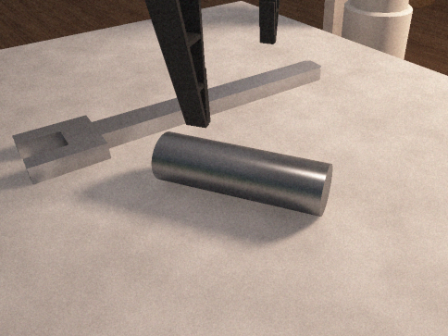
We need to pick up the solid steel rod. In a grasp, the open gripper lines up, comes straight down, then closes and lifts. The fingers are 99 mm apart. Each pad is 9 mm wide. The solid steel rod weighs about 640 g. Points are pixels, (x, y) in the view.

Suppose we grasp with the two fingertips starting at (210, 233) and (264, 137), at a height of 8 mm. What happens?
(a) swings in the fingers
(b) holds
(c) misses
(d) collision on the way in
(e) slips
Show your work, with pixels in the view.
Way in: clear.
The fingers overlap it by 24 mm from their tips.
Width at the pads: 31 mm
Once gripped, the pads press on it head-on.
Weight: about 640 g
Center of mass: (242, 172), 2 mm horizontally from the middle of where it's gripped
The pads can hold that.
Answer: b
